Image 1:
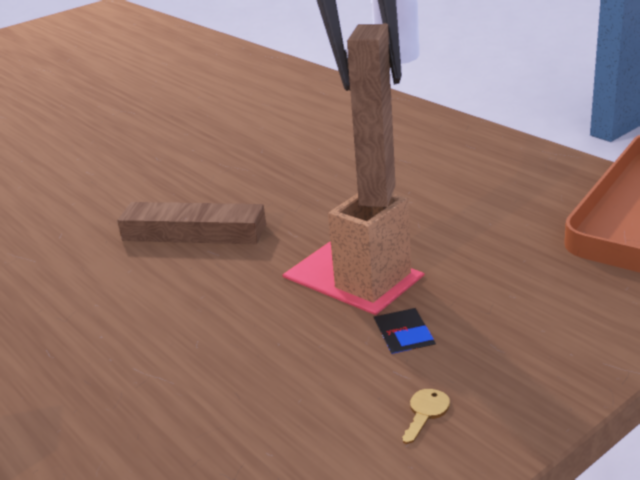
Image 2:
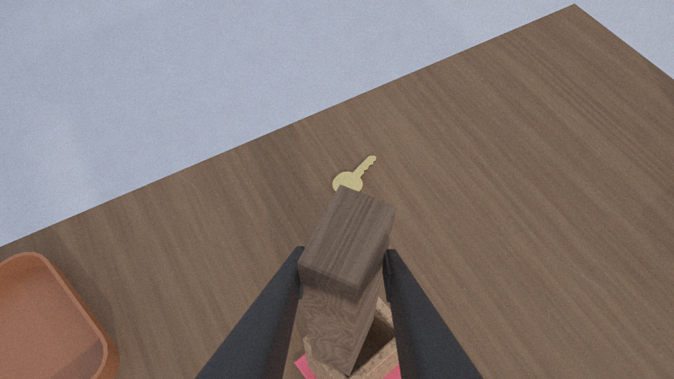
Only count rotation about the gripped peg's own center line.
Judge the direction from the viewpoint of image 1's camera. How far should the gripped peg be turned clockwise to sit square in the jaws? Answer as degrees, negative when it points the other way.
-23

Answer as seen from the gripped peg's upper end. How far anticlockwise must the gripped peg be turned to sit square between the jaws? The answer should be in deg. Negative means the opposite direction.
23

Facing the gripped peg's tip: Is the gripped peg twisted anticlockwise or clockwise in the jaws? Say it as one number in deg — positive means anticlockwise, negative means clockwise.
23

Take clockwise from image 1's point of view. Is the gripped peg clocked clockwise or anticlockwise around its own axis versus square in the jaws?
clockwise

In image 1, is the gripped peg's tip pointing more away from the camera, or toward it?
away
